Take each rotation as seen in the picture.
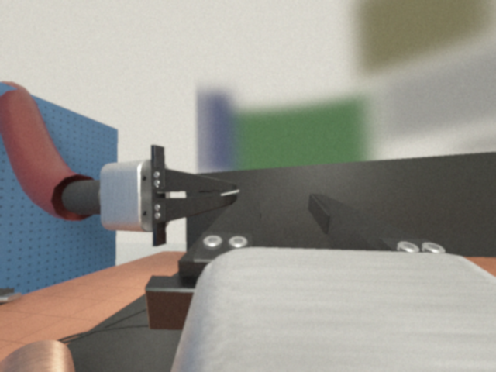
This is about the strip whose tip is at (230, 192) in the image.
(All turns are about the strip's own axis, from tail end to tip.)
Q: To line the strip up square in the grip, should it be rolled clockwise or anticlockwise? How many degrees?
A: Clockwise, 12°

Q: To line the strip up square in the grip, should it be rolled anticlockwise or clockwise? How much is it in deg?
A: Clockwise, 12°
